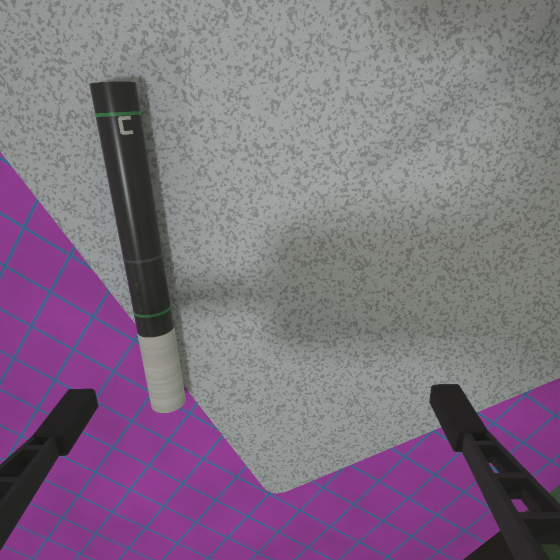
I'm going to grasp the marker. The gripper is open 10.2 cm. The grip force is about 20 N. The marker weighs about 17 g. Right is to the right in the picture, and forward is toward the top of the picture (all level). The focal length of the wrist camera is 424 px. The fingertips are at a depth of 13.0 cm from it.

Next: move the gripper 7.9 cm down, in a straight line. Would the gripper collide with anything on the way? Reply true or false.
true
